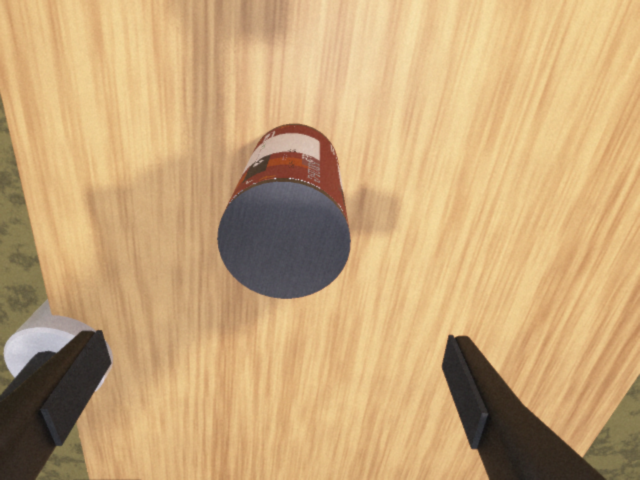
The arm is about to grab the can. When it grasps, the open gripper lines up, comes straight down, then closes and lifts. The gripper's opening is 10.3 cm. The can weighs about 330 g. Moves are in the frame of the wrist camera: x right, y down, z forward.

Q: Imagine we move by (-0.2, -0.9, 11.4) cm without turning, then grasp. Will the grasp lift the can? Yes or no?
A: No

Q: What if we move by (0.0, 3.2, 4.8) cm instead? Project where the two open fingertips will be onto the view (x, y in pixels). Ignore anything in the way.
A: (167, 393) and (409, 396)

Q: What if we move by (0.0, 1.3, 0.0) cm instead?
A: (106, 387) and (442, 391)

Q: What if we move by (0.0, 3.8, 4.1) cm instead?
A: (160, 413) and (413, 415)

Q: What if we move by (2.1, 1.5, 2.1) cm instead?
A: (198, 373) and (485, 376)

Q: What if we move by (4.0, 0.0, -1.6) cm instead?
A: (226, 362) and (611, 367)

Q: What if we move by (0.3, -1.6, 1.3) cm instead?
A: (135, 287) and (441, 292)

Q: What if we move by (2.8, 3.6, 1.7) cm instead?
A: (213, 439) and (508, 441)
